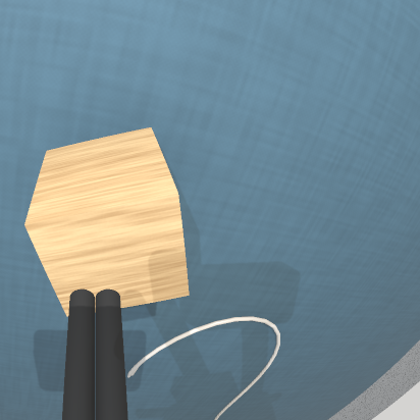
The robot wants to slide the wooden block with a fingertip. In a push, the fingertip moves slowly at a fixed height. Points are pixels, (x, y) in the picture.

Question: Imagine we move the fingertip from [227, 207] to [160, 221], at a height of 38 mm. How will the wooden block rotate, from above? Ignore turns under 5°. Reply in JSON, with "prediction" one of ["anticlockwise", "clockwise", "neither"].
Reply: {"prediction": "neither"}
